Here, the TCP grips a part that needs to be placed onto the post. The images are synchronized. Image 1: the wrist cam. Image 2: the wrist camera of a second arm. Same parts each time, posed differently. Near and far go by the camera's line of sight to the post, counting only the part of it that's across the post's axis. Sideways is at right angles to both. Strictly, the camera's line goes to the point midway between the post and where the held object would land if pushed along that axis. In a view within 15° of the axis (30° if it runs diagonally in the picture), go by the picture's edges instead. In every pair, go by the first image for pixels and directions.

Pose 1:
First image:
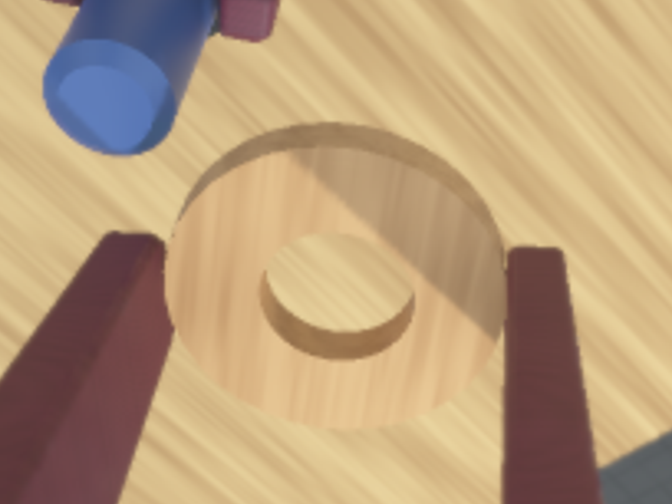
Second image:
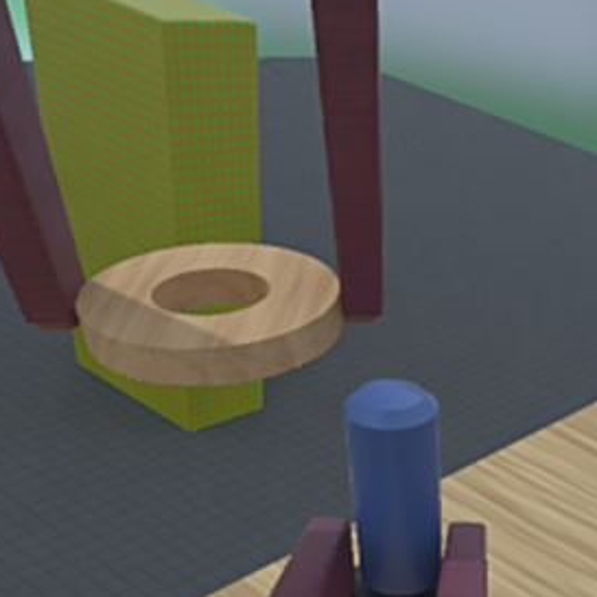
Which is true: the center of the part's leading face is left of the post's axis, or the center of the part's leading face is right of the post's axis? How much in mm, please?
Right, 28.6 mm
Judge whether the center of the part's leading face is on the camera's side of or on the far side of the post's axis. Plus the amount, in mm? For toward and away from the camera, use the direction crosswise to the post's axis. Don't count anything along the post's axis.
Far side, 8.2 mm
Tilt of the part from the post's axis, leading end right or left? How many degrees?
Left, 1 degree
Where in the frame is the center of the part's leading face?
x=341, y=270
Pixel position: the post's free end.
x=105, y=108
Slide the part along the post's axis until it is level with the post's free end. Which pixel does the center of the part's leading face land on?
x=344, y=253

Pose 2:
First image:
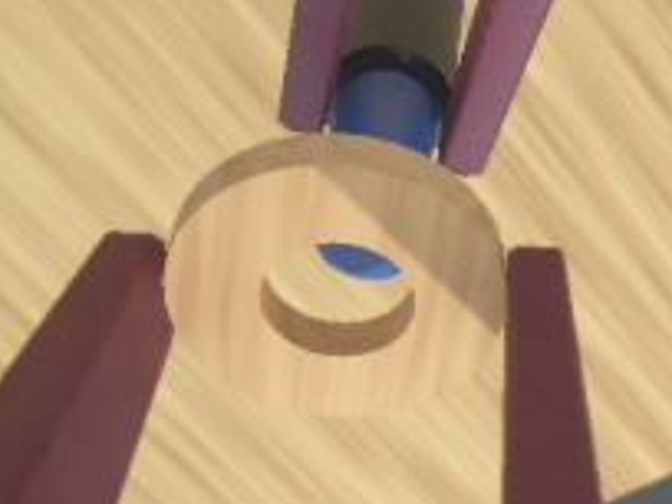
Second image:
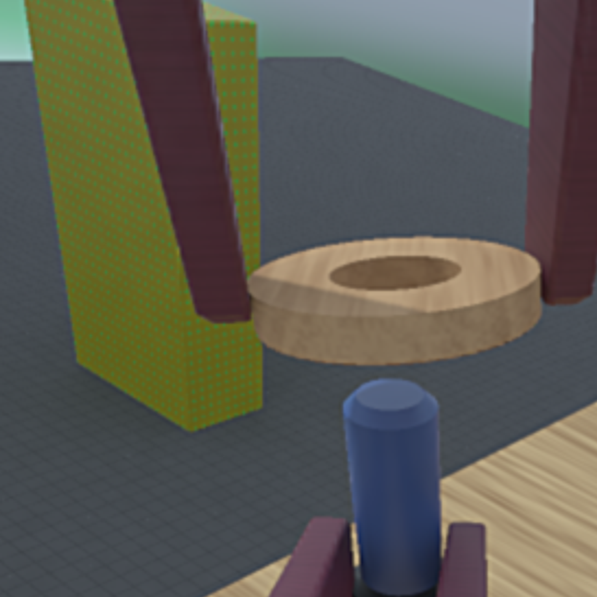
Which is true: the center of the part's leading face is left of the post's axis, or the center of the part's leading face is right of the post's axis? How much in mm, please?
Left, 2.5 mm
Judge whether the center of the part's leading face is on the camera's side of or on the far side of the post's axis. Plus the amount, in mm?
Camera's side, 5.7 mm
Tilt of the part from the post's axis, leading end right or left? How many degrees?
Left, 4 degrees
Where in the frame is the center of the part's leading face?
x=340, y=267
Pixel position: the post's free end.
x=366, y=243
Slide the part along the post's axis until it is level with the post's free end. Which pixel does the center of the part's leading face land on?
x=352, y=200
